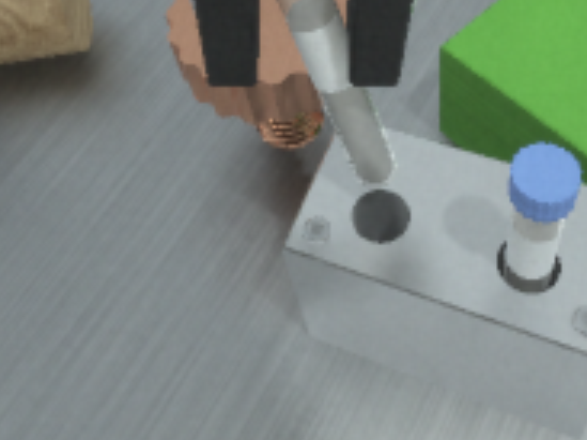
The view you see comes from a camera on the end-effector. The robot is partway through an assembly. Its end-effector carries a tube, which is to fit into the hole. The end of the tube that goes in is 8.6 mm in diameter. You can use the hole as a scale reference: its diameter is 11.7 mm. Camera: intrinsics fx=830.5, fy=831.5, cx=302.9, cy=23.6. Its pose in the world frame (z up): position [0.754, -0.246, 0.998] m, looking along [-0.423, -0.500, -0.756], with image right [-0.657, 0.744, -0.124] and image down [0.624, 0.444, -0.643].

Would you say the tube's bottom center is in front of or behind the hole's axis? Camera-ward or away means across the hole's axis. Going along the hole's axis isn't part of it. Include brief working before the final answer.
Bottom at [376, 171], hole at [380, 215]
Gap along the axis ≈ 7.6 mm
Pushed straight in, it lands at [378, 191]
Its miss has a component of 24.9 px away from the viewer
Scale that way ≈ 4.51 px/mm
Offset = 24.9 / 4.51 = 5.5 mm
Answer: behind

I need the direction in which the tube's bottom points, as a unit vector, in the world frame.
[-0.04, 0.20, -0.98]

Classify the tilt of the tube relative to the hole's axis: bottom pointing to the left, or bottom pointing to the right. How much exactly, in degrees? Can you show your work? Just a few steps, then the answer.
Bottom at [376, 171]
30 mm back along its center line: [335, 71]
If it were straight, that would be at [366, 81]
The difference has a component of 30.0 px to the left
At about 5.88 px/mm, that's 30.0 / 5.88 = 5.1 mm
Its rear end leans asin(5.1 / 30) = 10° that way, so its bottom points to the right
Answer: 10° right

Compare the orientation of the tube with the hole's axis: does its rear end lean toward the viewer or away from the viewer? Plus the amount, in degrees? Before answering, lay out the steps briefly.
Bottom at [376, 171]
30 mm back along its center line: [335, 71]
If it were straight, that would be at [366, 81]
The difference has a component of 15.7 px away from the viewer
At about 4.72 px/mm, that's 15.7 / 4.72 = 3.3 mm
Its rear end leans asin(3.3 / 30) = 6° that way, so its bottom points toward the viewer
Answer: 6° away

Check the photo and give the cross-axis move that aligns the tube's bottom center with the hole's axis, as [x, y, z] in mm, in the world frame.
[4.1, 3.7, 0.0]

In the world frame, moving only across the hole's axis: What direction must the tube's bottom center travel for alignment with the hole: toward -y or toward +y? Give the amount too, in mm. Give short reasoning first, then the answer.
Move to the right ≈ -0.2 mm, along [-0.69, 0.72, 0.00]
Move away from the viewer ≈ -5.5 mm, along [-0.72, -0.69, 0.00]
y: -0.2 × 0.72 + -5.5 × -0.69 = 3.7 mm
Answer: 3.7 mm +y

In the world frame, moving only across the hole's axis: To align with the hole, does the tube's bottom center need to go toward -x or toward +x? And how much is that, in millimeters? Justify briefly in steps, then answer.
Move to the right ≈ -0.2 mm, along [-0.69, 0.72, 0.00]
Move away from the viewer ≈ -5.5 mm, along [-0.72, -0.69, 0.00]
x: -0.2 × -0.69 + -5.5 × -0.72 = 4.1 mm
Answer: 4.1 mm +x
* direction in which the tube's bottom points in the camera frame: [0.30, 0.69, 0.66]
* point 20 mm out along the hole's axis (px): [374, 163]
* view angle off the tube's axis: 38°
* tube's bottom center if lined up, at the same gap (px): [378, 197]
